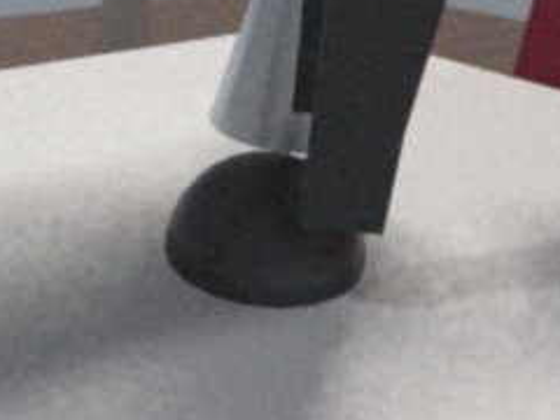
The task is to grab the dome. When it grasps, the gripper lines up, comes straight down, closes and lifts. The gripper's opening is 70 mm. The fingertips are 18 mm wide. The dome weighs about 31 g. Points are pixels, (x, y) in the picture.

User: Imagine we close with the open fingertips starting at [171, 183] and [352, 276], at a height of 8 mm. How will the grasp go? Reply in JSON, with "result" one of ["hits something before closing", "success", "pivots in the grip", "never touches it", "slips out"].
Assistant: {"result": "success"}
